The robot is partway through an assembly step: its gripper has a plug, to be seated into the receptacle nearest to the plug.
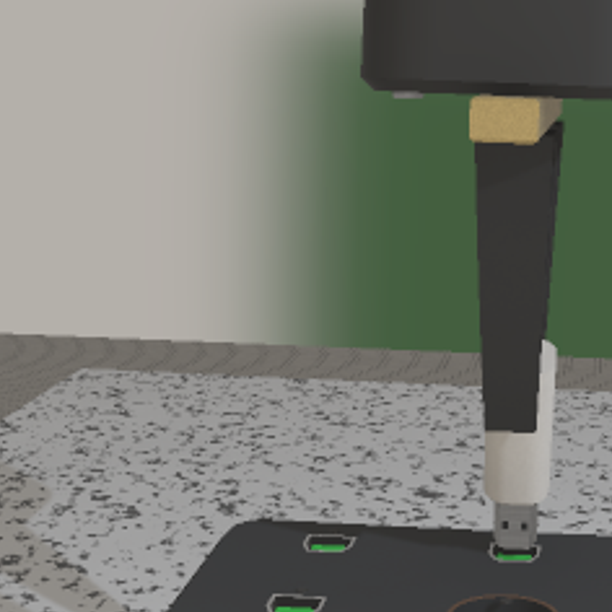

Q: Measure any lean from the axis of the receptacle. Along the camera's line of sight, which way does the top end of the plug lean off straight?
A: Toward the camera
